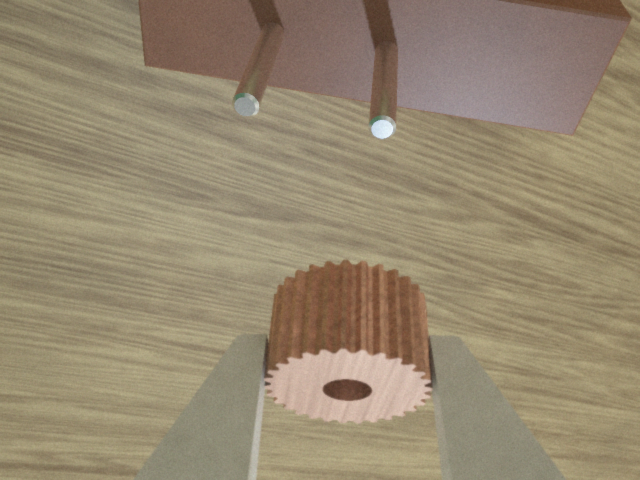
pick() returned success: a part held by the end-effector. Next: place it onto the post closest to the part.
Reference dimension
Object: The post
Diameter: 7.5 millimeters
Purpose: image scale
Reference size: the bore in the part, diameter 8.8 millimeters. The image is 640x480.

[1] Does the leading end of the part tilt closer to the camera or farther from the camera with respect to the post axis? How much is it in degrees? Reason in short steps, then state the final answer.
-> If it were straight, the part would be seen about 50° from end-on
It's seen about 57° from end-on
Its back end leans 57 - 50 = 7° farther from the camera, so its leading end points closer to the camera
So: closer, 7°
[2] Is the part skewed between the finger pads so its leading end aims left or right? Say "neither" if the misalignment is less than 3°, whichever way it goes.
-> neither
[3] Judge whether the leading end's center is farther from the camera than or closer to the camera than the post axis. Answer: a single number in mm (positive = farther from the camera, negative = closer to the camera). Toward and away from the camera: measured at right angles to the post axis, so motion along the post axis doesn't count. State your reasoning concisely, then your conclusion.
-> Leading end at (349, 305), post at (382, 129)
Gap along the axis ≈ 61.4 mm
Pushed straight on, it lands at (365, 132)
Its miss has a component of 3.8 px farther from the camera
Scale that way ≈ 3.17 px/mm
Offset = 3.8 / 3.17 = 1.2 mm
So: 1.2
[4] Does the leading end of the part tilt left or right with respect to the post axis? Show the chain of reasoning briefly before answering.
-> Leading end at (349, 305)
10 mm back along its center line: (348, 351)
If it were straight, that would be at (345, 347)
The difference has a component of 3.2 px right
At about 5.46 px/mm, that's 3.2 / 5.46 = 0.6 mm
Its back end leans asin(0.6 / 10) = 3° that way, so its leading end points left
So: left
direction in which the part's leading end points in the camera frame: [0.05, -0.77, 0.63]
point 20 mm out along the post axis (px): (379, 174)
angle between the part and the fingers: 7°
